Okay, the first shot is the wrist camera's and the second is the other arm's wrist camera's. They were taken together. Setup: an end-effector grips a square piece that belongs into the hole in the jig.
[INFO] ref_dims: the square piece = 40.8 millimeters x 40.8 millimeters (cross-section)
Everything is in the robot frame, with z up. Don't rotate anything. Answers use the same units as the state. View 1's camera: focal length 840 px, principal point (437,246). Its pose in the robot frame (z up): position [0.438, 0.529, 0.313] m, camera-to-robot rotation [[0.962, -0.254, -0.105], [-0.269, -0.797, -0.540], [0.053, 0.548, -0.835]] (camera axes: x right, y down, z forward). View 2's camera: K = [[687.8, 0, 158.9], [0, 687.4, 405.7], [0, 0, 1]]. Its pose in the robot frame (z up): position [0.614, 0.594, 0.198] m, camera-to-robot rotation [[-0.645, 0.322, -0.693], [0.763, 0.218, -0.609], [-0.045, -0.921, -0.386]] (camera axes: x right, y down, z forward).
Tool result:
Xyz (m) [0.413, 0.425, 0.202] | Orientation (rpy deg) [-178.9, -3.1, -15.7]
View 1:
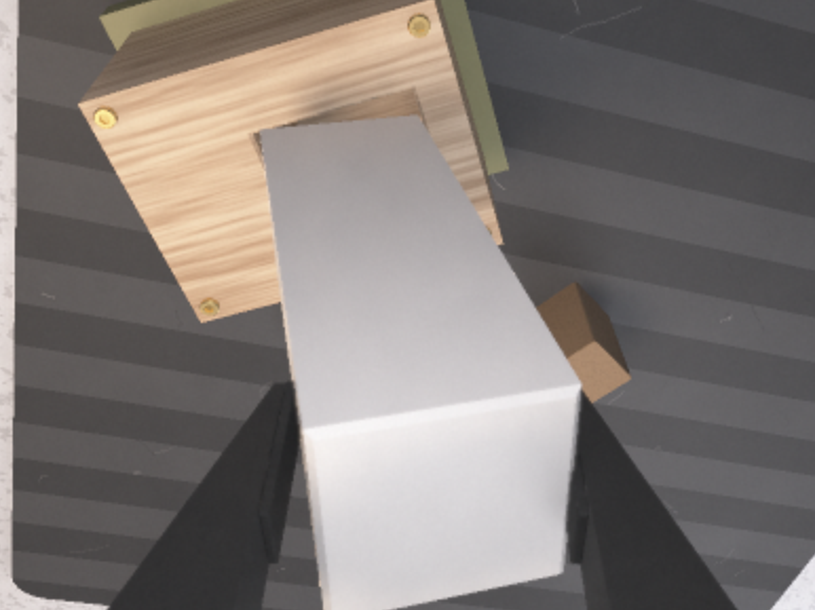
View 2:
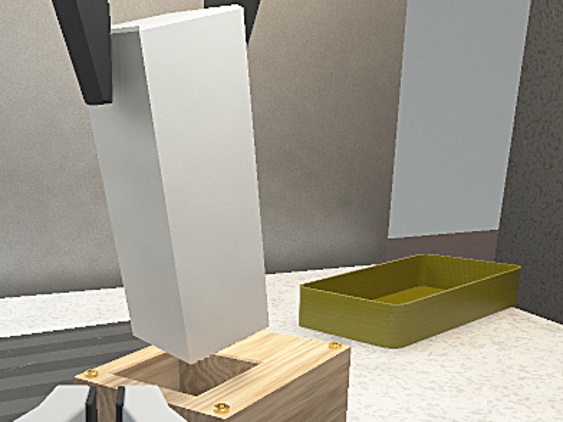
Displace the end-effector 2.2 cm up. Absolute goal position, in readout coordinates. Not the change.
[0.413, 0.425, 0.224]
